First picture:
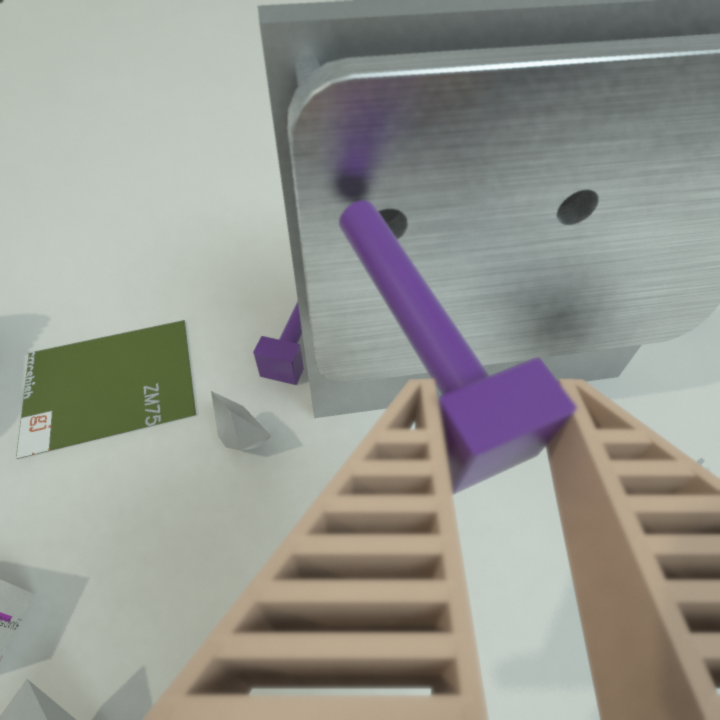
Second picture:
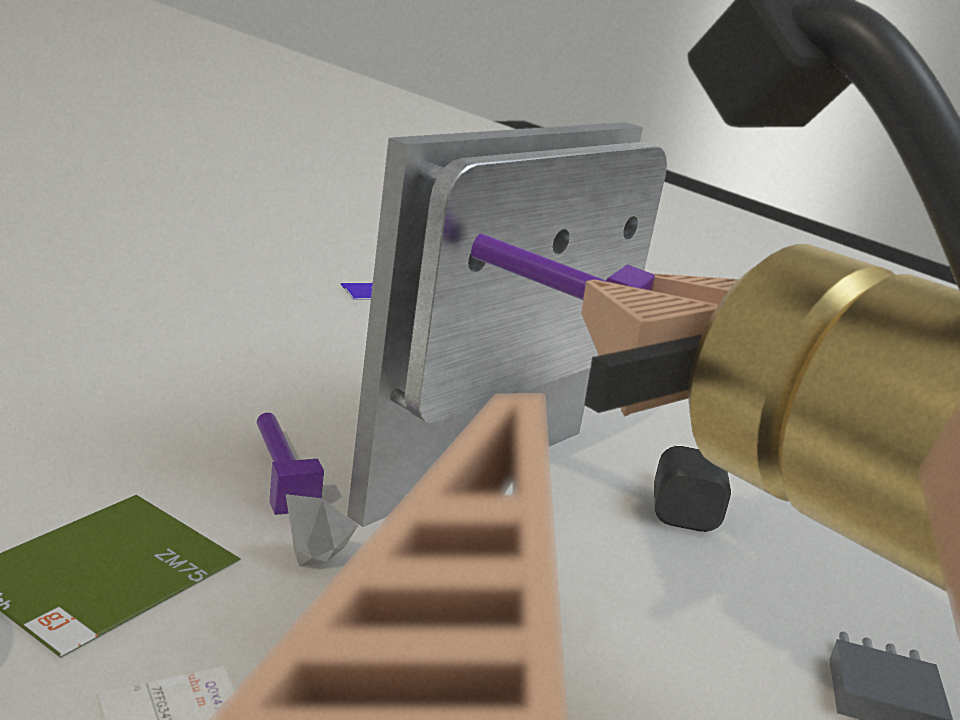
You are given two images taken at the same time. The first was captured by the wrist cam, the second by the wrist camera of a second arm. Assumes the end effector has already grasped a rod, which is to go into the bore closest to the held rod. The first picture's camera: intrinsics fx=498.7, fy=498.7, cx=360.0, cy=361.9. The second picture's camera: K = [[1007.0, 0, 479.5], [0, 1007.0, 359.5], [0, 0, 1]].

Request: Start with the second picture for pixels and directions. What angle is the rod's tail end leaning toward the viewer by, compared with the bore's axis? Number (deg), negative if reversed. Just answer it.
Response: -16
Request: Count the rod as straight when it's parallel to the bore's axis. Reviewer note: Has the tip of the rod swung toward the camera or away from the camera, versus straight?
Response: The tip has swung 16° toward the camera.
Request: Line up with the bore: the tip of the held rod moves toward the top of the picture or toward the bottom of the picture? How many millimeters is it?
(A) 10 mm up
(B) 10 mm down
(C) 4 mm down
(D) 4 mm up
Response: C
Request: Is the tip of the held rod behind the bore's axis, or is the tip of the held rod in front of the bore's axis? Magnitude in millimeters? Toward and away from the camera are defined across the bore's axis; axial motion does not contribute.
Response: 10 mm in front
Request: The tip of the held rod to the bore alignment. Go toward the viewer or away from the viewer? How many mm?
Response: 10 mm away
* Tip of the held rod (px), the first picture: (357, 217)
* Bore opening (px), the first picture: (386, 226)
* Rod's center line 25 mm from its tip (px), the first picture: (412, 303)
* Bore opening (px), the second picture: (478, 258)
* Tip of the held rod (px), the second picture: (477, 245)
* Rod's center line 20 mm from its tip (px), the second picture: (531, 266)
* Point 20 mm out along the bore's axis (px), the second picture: (522, 277)
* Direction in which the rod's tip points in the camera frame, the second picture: [-0.87, -0.37, 0.33]
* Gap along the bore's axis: 5 mm
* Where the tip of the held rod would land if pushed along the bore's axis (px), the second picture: (466, 240)
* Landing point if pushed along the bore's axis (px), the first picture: (353, 203)
